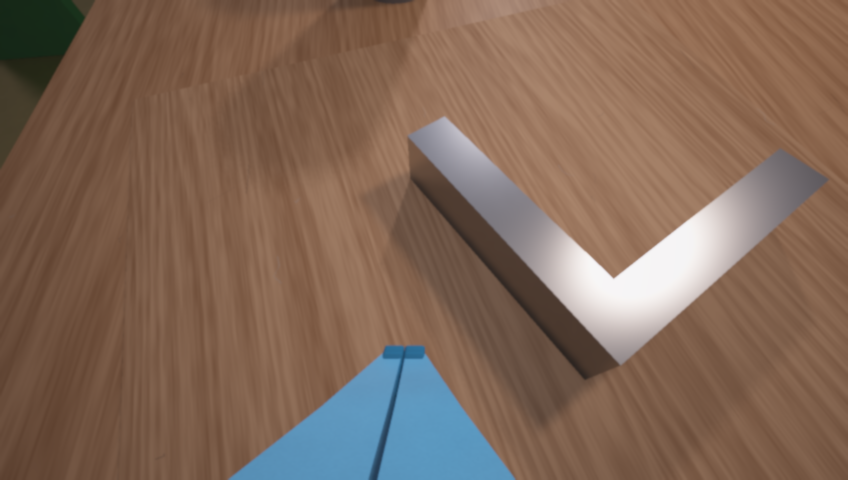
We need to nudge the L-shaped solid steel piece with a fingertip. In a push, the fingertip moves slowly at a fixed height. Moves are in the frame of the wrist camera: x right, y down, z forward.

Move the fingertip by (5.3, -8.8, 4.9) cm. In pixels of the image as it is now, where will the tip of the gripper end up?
(507, 166)

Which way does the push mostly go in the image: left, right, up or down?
up

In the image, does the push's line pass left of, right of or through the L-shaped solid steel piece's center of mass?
Left of it

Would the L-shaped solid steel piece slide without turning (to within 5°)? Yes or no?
No
